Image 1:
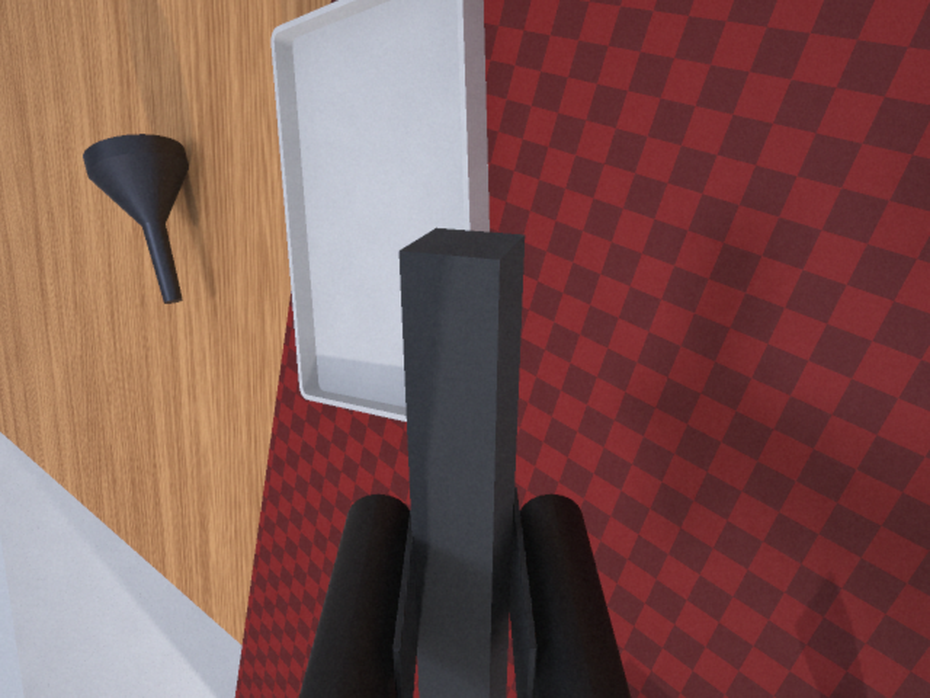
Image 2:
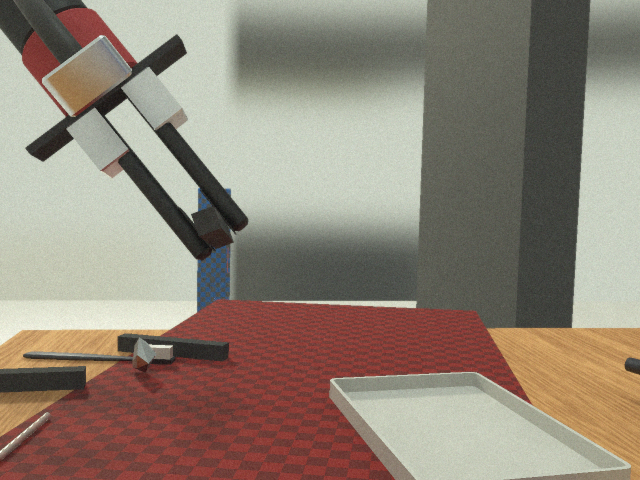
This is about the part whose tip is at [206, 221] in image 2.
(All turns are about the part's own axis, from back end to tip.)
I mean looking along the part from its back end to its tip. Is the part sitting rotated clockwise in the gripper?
No

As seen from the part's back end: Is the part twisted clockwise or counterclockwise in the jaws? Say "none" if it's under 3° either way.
Counterclockwise

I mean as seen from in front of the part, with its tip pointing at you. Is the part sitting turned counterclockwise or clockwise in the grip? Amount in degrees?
Clockwise, 18°
